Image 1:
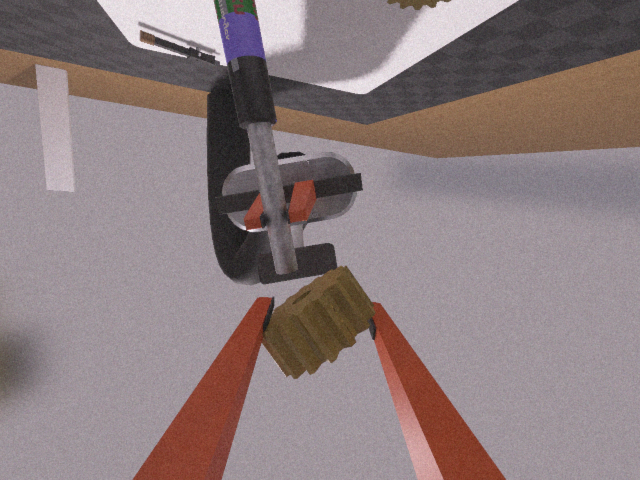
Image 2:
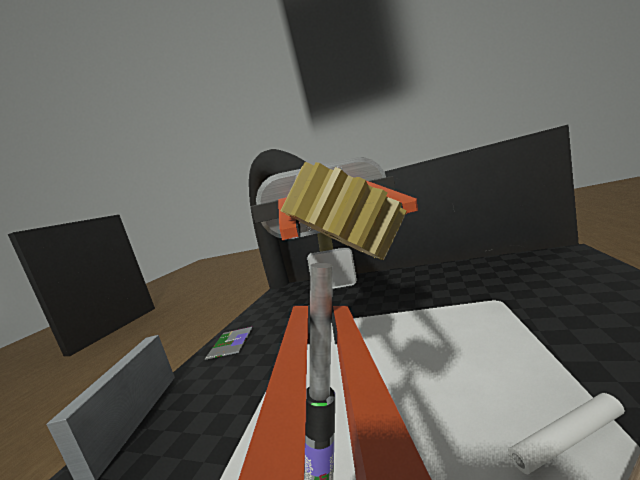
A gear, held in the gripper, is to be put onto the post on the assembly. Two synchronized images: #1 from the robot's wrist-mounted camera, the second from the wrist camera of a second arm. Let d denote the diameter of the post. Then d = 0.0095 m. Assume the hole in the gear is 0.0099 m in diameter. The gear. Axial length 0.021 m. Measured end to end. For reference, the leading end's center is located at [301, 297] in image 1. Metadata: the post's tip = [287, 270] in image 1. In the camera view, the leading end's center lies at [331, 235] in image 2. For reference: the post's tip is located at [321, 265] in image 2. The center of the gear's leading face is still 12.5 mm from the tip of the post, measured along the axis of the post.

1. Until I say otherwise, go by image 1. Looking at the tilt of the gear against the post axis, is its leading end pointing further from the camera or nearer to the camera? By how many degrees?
Further, 11 deg
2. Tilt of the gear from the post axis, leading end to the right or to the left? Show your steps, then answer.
Leading end at [301, 297]
20 mm back along its center line: [327, 334]
If it were straight, that would be at [309, 339]
The difference has a component of 18.6 px to the right
At about 2.28 px/mm, that's 18.6 / 2.28 = 8.2 mm
Its tail end leans asin(8.2 / 20) = 24° that way, so its leading end points to the left
Final answer: Left
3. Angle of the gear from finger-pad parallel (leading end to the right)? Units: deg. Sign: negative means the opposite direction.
-38
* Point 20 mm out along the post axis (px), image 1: [295, 313]
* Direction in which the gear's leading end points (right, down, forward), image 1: [-0.57, -0.82, -0.04]
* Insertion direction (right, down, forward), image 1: [-0.16, -0.97, -0.18]
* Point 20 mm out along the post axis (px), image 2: [322, 218]
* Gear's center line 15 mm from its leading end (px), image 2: [346, 203]
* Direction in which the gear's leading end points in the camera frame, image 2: [-0.43, 0.90, -0.01]
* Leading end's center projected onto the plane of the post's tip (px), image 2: [330, 264]
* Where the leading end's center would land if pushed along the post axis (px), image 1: [296, 269]
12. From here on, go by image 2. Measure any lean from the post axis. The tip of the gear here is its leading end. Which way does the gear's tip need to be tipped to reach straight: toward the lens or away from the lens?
Away from the lens, by 10°.
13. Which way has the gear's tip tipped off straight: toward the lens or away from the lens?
Toward the lens, by 10°.
